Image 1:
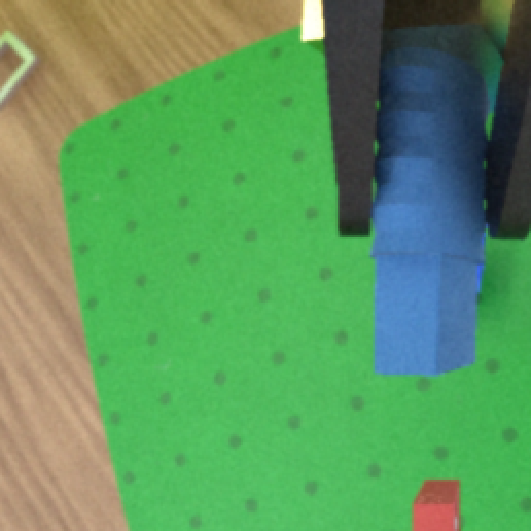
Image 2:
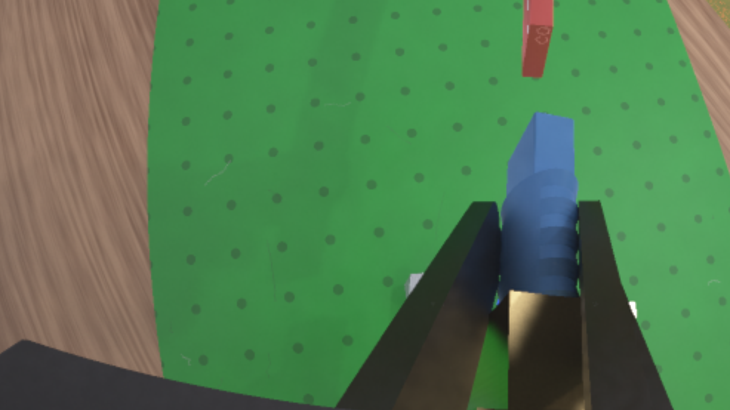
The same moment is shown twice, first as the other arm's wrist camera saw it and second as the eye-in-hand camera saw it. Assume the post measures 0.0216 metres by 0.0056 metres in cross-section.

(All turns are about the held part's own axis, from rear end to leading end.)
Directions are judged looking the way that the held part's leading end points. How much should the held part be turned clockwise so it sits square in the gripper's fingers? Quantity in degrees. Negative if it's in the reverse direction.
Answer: -21
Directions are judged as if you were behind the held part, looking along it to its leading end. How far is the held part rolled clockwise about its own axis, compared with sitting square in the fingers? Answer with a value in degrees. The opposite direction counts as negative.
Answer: 21
